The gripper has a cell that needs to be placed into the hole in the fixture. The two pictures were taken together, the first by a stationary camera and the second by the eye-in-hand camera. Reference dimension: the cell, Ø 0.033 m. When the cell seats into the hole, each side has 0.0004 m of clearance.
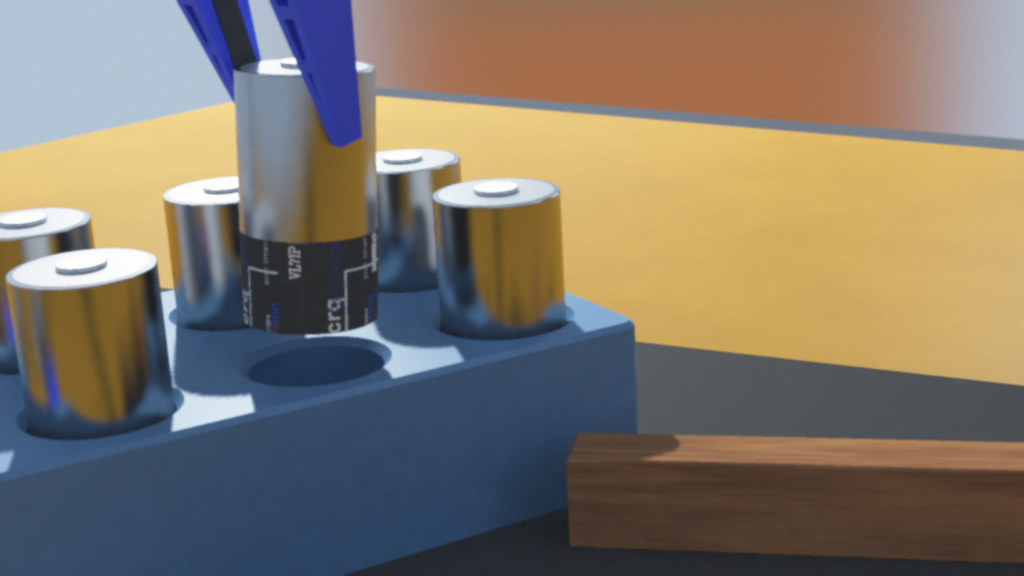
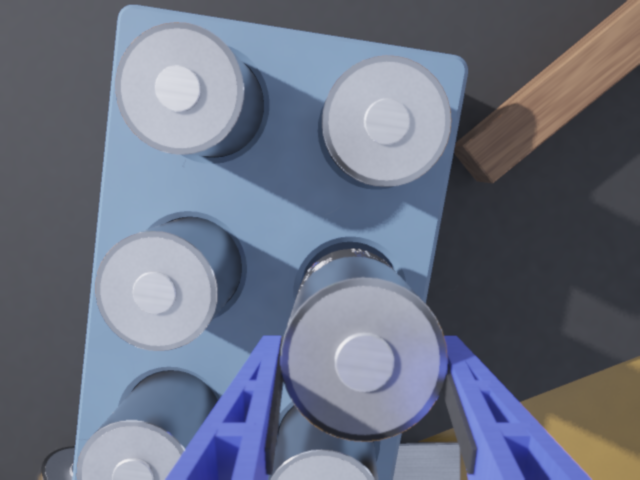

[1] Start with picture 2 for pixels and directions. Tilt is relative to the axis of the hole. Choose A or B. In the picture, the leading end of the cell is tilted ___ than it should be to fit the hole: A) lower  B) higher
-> A

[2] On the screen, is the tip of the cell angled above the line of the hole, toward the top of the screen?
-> No

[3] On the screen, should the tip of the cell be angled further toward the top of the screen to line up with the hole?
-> Yes
